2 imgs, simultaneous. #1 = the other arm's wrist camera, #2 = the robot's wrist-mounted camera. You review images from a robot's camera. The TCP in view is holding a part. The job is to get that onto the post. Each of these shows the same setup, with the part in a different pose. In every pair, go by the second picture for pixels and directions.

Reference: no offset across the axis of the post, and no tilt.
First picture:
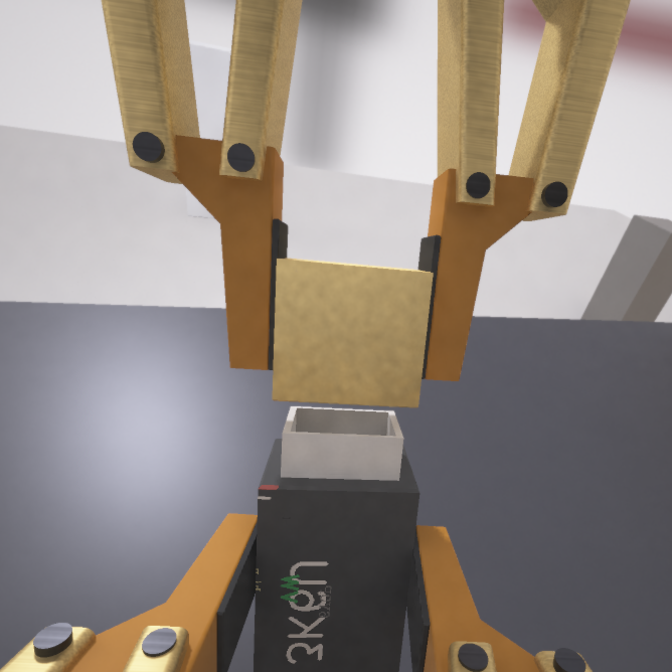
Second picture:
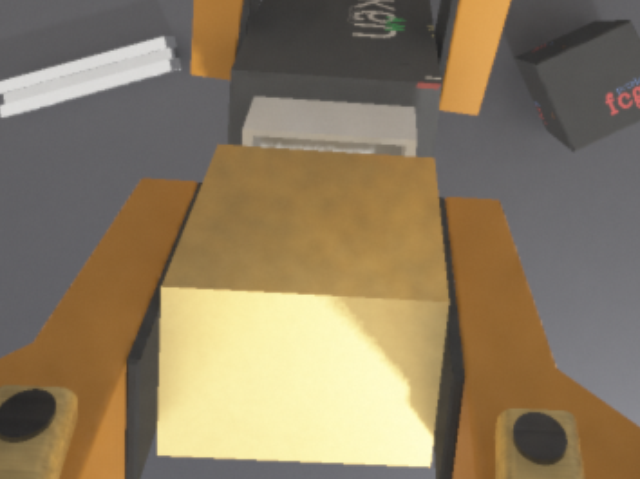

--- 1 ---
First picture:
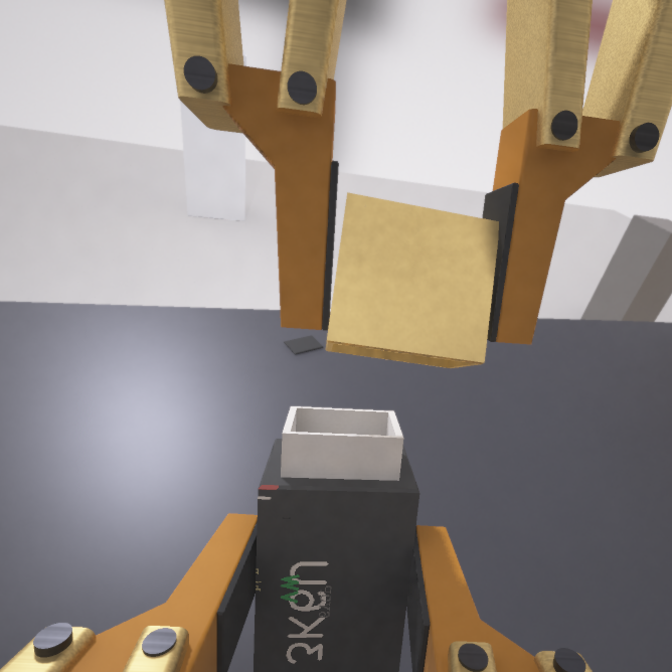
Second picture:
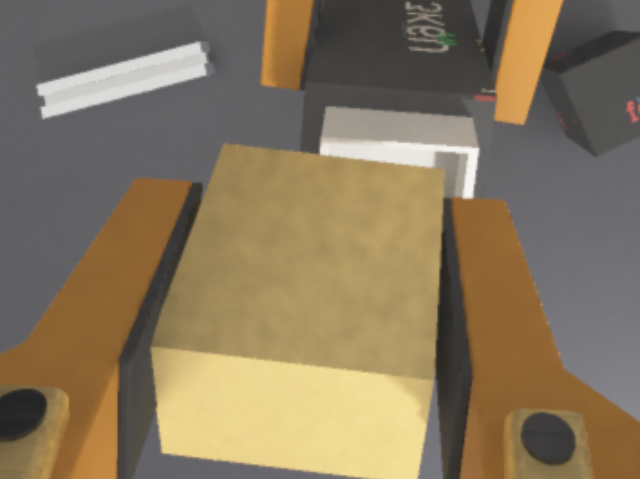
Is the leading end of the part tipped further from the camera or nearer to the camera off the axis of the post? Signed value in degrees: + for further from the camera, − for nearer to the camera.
-17
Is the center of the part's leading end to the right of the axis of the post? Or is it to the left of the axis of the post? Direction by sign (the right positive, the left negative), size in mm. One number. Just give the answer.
-9
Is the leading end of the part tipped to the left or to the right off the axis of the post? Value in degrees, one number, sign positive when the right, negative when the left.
5
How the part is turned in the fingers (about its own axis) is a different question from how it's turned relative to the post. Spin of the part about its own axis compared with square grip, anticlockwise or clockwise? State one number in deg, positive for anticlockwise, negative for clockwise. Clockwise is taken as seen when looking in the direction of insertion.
1
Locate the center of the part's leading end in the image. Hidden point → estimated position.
[331, 207]

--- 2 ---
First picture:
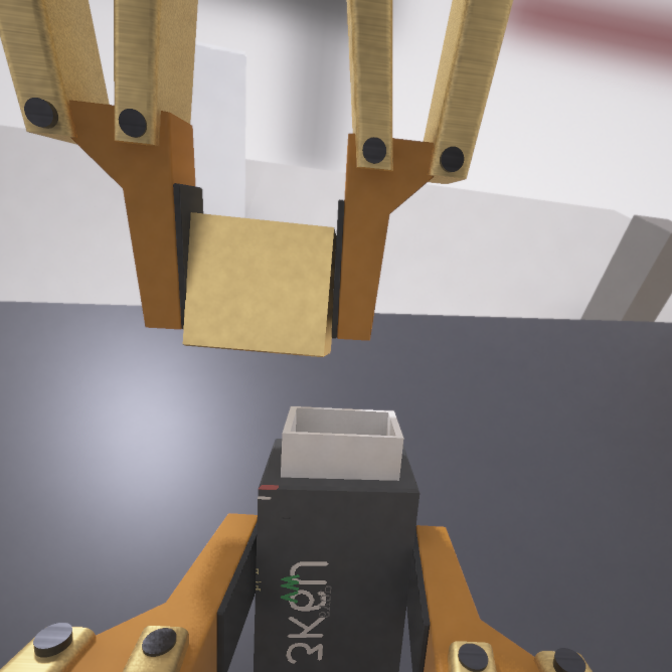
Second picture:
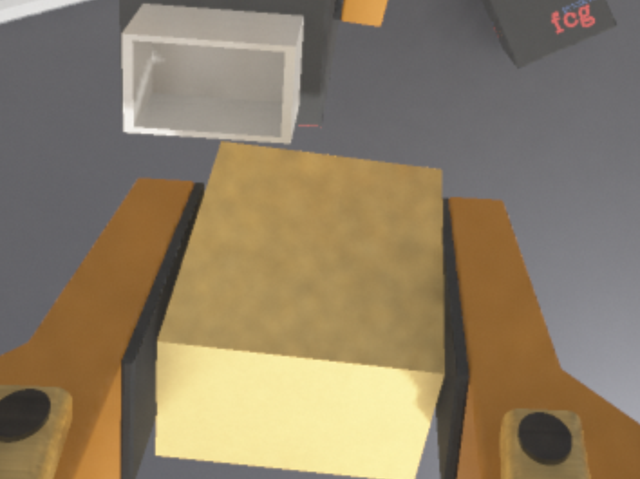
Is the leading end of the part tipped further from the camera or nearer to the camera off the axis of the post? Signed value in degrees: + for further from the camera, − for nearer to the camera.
-10
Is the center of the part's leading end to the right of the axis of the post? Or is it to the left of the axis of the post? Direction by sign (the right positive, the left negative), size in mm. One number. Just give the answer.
20
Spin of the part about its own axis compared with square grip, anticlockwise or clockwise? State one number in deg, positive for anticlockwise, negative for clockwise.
-3
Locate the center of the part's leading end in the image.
[324, 208]

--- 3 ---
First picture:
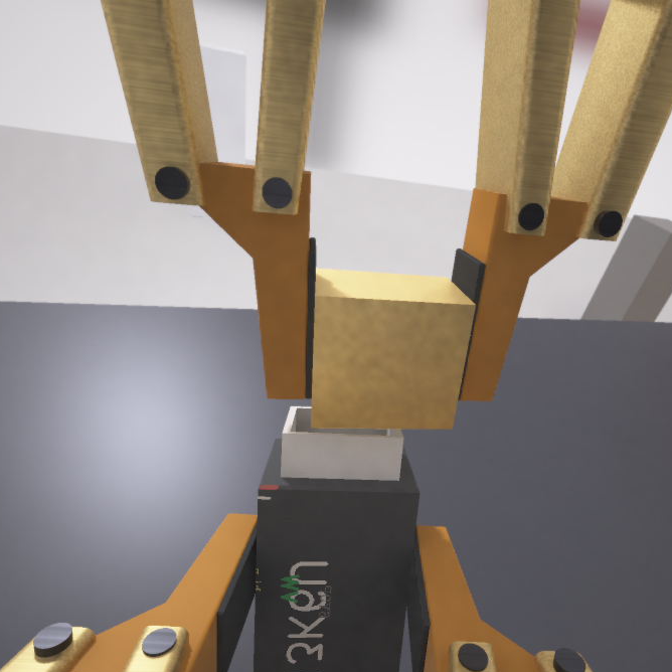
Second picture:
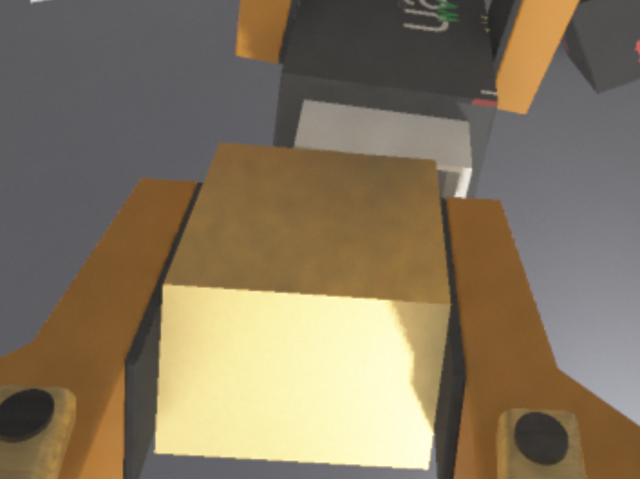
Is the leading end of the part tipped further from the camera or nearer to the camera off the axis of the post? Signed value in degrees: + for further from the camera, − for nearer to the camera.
11
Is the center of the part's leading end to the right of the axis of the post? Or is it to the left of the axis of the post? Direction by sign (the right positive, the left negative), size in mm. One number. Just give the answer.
-7
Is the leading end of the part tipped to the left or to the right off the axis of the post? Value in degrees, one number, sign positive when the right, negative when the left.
-1
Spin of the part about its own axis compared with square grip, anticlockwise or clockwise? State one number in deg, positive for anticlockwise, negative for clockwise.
-1
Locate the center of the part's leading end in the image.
[322, 217]
